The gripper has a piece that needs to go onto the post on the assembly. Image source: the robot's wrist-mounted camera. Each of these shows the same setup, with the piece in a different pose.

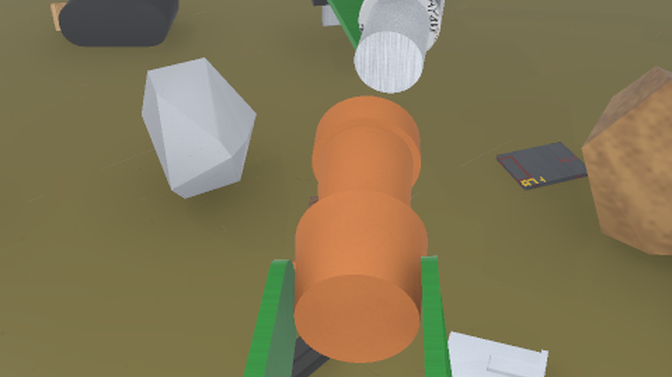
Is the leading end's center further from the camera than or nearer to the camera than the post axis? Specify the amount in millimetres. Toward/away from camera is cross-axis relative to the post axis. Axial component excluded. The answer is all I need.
0.0 mm
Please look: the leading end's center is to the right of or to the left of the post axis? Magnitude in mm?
0.0 mm
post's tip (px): x=388, y=62

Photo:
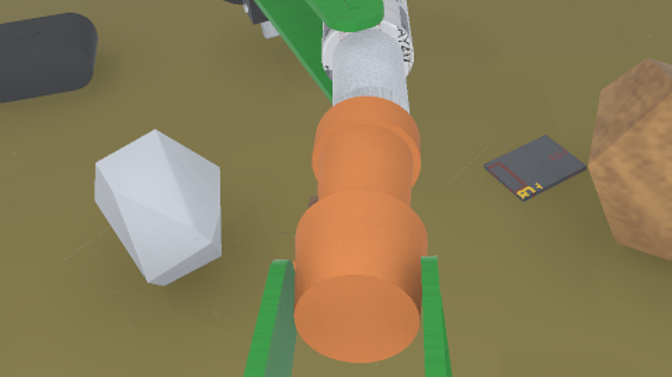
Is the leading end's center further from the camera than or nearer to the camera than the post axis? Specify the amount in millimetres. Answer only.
1.9 mm nearer
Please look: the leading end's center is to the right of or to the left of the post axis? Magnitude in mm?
1.4 mm left
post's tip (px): x=371, y=117
